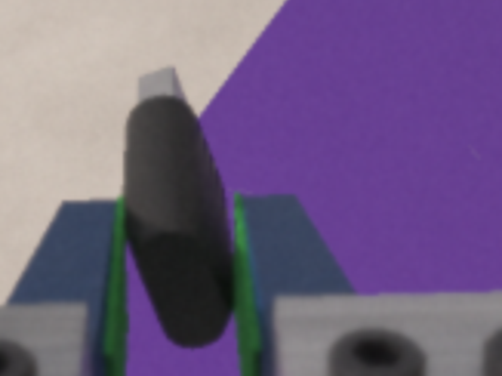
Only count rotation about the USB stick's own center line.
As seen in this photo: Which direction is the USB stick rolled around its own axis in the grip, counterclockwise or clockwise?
Counterclockwise
